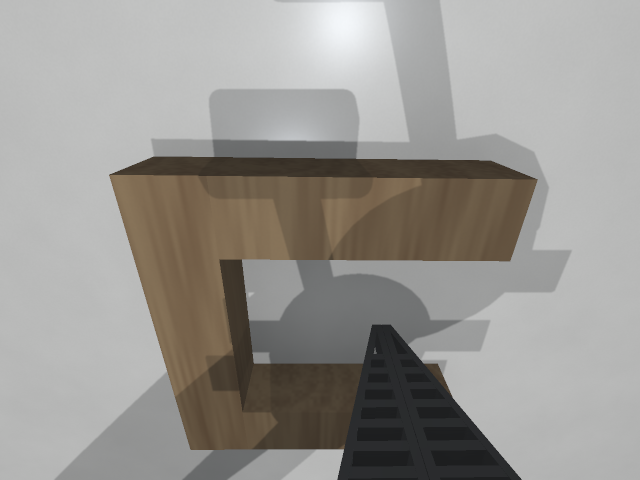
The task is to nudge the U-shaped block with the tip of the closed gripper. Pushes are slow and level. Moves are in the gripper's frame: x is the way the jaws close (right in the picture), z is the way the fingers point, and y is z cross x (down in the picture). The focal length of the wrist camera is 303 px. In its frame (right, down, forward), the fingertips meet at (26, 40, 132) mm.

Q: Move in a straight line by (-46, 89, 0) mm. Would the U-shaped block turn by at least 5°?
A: Yes

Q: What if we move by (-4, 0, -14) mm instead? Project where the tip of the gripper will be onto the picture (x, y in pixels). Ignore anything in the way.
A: (377, 358)

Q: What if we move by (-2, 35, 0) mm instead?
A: (369, 387)
